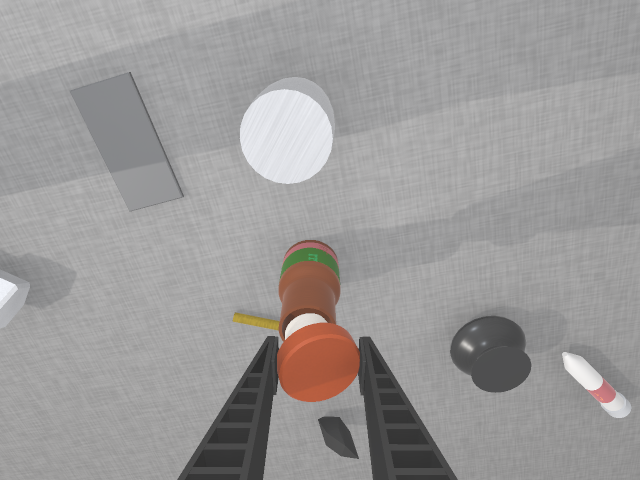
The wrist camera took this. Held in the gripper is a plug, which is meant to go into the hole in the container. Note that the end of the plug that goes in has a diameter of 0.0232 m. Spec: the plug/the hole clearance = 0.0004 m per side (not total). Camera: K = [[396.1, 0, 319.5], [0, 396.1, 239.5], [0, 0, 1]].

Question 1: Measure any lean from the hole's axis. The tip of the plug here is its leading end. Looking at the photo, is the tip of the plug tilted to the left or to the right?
To the left.
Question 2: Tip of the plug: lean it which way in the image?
Right
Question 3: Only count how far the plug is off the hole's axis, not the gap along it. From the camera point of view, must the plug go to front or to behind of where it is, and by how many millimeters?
To behind, 6.3 mm
